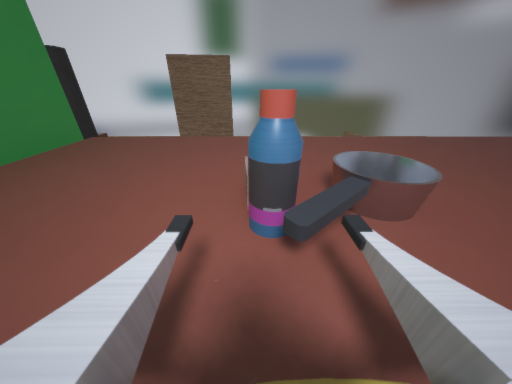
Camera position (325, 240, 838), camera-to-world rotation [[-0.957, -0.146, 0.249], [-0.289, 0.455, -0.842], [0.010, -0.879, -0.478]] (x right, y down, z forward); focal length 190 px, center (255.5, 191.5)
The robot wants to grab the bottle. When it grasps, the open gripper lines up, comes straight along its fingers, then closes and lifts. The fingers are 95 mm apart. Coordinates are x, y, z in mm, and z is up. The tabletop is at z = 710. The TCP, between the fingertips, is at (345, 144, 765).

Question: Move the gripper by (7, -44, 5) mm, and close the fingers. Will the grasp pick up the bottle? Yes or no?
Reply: No
